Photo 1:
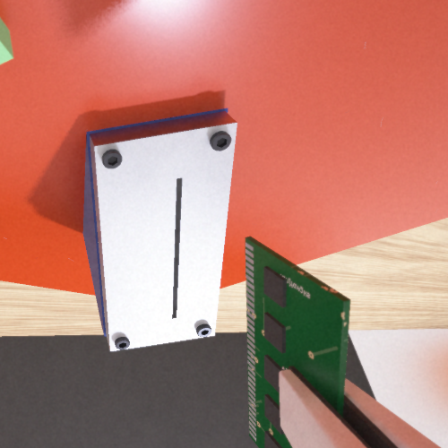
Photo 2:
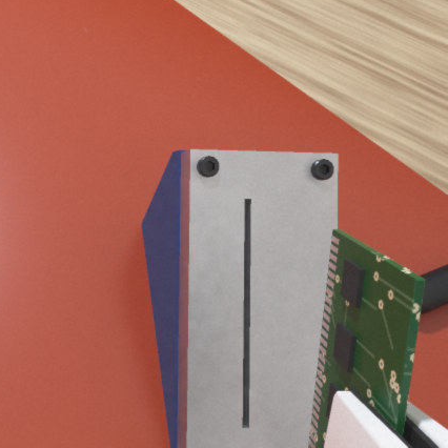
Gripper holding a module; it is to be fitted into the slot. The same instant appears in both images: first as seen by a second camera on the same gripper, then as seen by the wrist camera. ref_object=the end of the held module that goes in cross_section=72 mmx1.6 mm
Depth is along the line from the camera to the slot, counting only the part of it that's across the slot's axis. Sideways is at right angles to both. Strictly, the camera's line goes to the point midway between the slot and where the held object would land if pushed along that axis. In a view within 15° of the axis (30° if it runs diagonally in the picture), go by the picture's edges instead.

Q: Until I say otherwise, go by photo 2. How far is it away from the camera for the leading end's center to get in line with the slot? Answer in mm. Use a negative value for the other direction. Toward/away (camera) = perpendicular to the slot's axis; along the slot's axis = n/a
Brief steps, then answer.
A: Photo 2: leading end at (319,378), slot at (246,312)
Photo 1: leading end at (249,344), slot at (176,255)
Let g be the gap along the axis, d the offset away from photo 2's camera, and s the offset downward in photo 2
s ≈ 8.9 mm
In photo 2 it looks 19.2 mm out along the axis: 0.41 g + 0.91 d - 0.05 s = 19.2
In photo 1 it looks 32.4 mm out along the axis: 0.7 g - 0.48 d - 0.53 s = 32.4
Solving: g = 51.8 mm, d = -1.8 mm
Final answer: 1.8
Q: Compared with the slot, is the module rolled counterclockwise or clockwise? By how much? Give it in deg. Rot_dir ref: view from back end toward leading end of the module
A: 0°
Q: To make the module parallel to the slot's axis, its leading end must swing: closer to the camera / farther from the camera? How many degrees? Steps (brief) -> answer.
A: Leading end at (319,378)
10 mm back along its center line: (336,399)
If it were straight, that would be at (343,389)
The difference has a component of 1.9 px closer to the camera
At about 4.55 px/mm, that's 1.9 / 4.55 = 0.4 mm
Its back end leans asin(0.4 / 10) = 2° that way, so its leading end points farther from the camera
Final answer: Closer, 2°
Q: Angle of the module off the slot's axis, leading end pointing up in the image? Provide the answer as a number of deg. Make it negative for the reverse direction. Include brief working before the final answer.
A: Leading end at (319,378)
10 mm back along its center line: (336,399)
If it were straight, that would be at (343,389)
The difference has a component of 12.2 px down in the image
At about 4.59 px/mm, that's 12.2 / 4.59 = 2.7 mm
Its back end leans asin(2.7 / 10) = 16° that way, so its leading end points up in the image
Final answer: 16
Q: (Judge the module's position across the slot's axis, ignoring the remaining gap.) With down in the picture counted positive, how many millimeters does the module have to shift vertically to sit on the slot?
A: -8.9 mm
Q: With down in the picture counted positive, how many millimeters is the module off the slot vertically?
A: 8.9 mm
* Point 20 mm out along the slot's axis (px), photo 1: (194,290)
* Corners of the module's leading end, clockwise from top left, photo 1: (244,241), (249,240), (253,430), (248,431)
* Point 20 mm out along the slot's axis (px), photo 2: (275,322)
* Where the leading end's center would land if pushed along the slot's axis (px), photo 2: (232,336)
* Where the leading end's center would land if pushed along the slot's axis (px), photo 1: (189,238)
